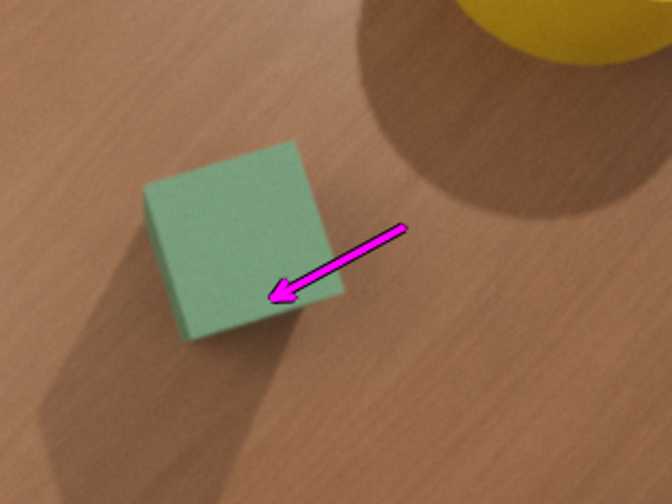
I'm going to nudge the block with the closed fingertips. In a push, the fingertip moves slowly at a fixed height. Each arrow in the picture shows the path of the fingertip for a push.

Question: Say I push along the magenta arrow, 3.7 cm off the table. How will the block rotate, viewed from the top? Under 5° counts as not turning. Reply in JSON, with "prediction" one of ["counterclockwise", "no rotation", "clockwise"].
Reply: {"prediction": "clockwise"}
